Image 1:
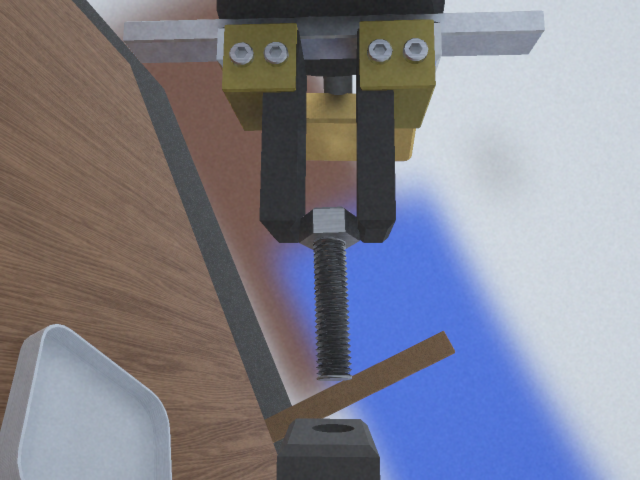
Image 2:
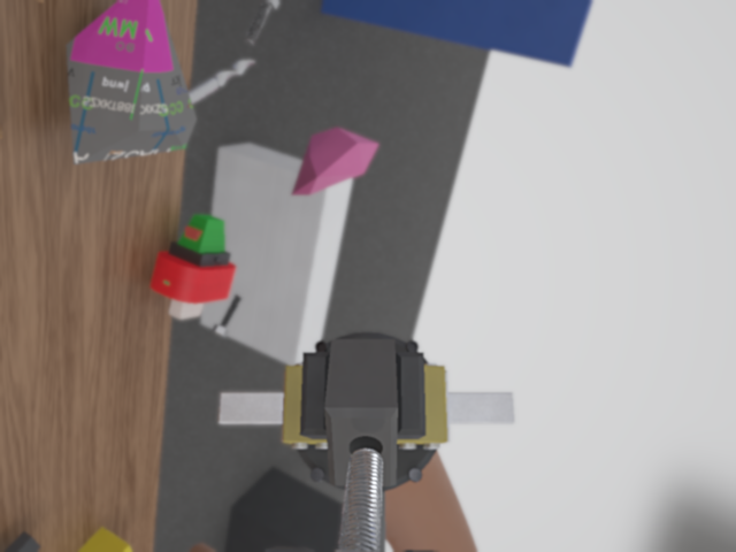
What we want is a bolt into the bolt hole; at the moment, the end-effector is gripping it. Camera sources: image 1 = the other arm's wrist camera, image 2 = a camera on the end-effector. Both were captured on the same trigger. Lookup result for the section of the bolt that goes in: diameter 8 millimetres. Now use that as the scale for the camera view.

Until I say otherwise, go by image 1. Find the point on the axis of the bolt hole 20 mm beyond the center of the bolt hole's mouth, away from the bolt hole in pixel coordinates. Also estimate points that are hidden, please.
(333, 327)

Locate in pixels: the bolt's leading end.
(334, 379)

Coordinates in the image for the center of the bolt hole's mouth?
(333, 428)

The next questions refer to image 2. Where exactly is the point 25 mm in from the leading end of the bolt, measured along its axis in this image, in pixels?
(358, 547)

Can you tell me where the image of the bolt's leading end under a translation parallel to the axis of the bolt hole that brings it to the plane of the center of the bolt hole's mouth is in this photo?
(366, 432)

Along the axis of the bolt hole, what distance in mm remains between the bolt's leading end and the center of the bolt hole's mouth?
9 mm

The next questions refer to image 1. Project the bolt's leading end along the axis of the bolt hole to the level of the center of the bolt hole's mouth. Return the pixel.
(334, 423)

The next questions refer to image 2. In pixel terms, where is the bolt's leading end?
(366, 461)

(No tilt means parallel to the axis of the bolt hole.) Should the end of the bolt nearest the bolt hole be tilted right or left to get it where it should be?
left

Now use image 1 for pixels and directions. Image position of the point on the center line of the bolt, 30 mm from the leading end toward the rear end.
(329, 248)

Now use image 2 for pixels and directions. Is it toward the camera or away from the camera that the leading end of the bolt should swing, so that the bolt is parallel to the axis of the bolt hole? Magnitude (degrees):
Toward, 10.8°

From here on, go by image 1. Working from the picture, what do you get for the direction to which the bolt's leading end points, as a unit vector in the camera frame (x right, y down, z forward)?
[0.03, 0.94, -0.35]

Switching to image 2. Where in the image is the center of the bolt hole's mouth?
(365, 448)

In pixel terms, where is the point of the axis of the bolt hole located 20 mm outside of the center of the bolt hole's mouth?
(364, 518)

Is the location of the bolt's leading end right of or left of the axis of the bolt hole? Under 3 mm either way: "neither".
neither

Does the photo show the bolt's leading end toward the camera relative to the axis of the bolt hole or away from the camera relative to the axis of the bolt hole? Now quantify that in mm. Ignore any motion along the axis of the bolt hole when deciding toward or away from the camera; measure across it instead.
Toward, 5 mm

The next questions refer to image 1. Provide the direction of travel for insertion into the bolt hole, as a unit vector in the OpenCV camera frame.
[-0.01, 0.99, -0.16]
